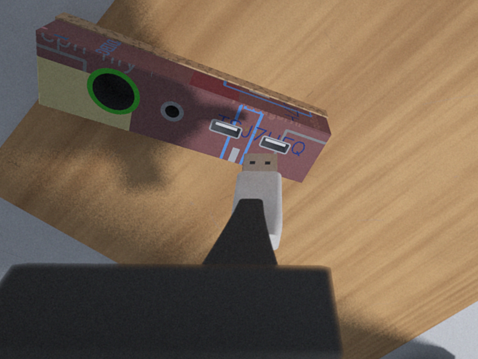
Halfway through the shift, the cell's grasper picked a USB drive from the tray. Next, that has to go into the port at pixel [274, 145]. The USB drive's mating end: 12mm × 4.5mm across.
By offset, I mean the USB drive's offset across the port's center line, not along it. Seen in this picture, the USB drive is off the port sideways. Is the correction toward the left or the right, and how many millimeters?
Toward the right, 6 mm

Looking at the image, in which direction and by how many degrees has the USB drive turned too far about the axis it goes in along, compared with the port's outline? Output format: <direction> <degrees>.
counterclockwise 22

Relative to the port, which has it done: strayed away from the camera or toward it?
toward

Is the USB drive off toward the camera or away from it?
toward
